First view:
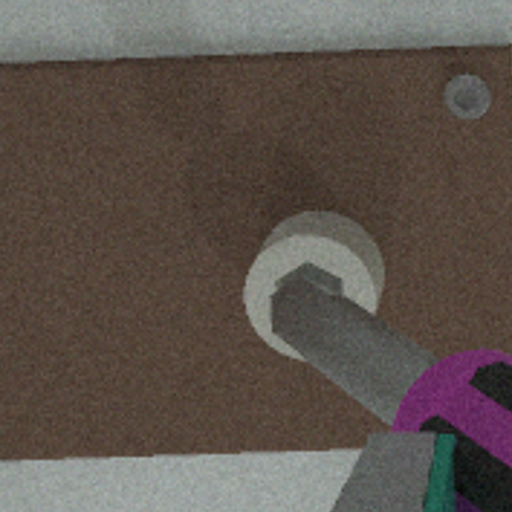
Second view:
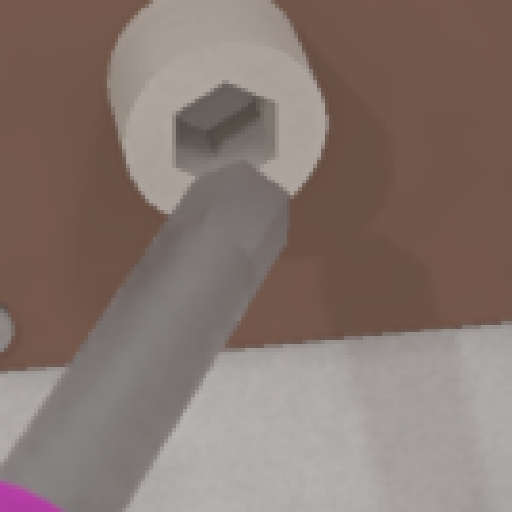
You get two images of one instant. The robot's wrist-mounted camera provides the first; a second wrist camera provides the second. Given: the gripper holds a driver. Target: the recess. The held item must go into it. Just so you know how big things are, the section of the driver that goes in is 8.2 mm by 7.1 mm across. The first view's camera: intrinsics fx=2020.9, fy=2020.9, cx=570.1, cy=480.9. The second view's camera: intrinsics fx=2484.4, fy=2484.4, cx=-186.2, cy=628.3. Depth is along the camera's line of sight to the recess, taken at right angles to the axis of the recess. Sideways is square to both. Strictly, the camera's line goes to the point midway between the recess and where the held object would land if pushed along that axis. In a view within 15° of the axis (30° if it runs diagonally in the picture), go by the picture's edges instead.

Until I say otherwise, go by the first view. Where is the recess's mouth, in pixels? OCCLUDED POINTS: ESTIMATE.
(310,298)
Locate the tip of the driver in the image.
(299,308)
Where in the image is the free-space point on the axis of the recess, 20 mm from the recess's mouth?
(286,354)
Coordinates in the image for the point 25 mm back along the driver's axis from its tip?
(381,368)
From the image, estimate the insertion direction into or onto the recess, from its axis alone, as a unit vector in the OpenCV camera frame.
[0.01, -0.38, 0.92]
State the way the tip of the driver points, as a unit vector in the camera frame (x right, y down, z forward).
[-0.45, -0.31, 0.84]
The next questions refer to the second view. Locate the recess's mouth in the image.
(225,135)
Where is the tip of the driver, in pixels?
(243,206)
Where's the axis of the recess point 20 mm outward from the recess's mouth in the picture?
(270,265)
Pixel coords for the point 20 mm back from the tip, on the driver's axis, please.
(153,347)
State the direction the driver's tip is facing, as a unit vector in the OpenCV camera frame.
[0.43, -0.60, 0.68]
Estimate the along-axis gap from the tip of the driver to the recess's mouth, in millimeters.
8
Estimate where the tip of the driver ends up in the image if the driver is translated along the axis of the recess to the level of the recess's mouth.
(225,153)
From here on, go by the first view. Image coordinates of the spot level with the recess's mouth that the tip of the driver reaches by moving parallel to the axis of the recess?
(309,286)
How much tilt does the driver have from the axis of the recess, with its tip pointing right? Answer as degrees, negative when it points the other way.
-23
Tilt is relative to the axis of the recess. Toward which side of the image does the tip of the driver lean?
Left
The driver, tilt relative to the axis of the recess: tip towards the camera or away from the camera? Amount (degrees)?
14° away
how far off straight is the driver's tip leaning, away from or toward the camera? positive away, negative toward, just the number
+14°
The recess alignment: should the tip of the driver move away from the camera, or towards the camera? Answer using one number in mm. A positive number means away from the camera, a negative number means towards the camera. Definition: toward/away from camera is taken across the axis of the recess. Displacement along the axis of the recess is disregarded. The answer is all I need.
1
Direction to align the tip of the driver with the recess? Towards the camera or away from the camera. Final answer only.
away
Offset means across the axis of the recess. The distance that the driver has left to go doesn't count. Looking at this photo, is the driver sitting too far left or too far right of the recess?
It's sitting too far left.
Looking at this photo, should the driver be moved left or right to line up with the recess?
It should be moved right.
